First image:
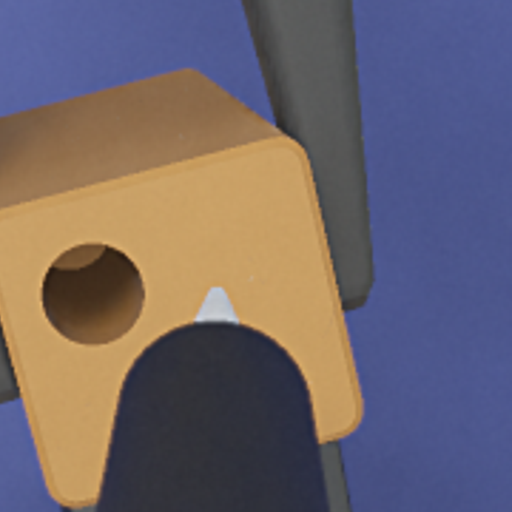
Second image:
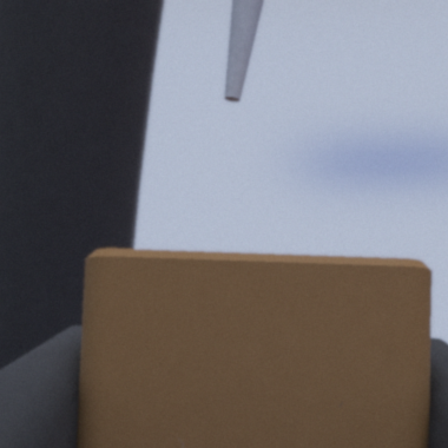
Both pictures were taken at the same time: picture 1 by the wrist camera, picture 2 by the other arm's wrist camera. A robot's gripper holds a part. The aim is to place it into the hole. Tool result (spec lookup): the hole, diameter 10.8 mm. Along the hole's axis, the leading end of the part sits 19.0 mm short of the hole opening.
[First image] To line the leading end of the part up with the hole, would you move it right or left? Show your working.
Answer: Tip at [216, 296], hole at [93, 294]
Gap along the axis ≈ 19.0 mm
Pushed straight in, it lands at [195, 263]
Its miss has a component of 102.5 px right
Scale that way ≈ 9.51 px/mm
Offset = 102.5 / 9.51 = 10.8 mm
So: Left
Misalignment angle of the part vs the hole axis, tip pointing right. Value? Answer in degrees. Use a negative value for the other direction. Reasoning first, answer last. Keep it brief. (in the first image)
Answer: Tip at [216, 296]
50 mm back along its center line: [214, 420]
If it were straight, that would be at [296, 417]
The difference has a component of 81.4 px left
At about 13.32 px/mm, that's 81.4 / 13.32 = 6.1 mm
Its back end leans asin(6.1 / 50) = 7° that way, so its tip points right
So: 7
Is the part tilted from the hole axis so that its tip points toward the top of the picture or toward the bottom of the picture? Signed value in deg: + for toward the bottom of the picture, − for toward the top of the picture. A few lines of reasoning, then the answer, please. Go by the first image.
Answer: Tip at [216, 296]
50 mm back along its center line: [214, 420]
If it were straight, that would be at [296, 417]
The difference has a component of 2.8 px toward the bottom of the picture
At about 13.11 px/mm, that's 2.8 / 13.11 = 0.2 mm
Its back end leans asin(0.2 / 50) = 0° that way
So: 0
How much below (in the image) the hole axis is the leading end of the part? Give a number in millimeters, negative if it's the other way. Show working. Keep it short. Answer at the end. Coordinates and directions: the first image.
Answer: Tip at [216, 296], hole at [93, 294]
Gap along the axis ≈ 19.0 mm
Pushed straight in, it lands at [195, 263]
Its miss has a component of 29.3 px toward the top of the picture
Scale that way ≈ 9.51 px/mm
Offset = 29.3 / 9.51 = 3.1 mm
So: -3.1
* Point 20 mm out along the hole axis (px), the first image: [106, 332]
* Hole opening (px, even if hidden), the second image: [326, 271]
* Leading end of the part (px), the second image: [232, 99]
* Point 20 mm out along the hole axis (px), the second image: [332, 95]
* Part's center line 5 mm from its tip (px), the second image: [239, 56]
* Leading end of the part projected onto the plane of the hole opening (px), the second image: [225, 267]
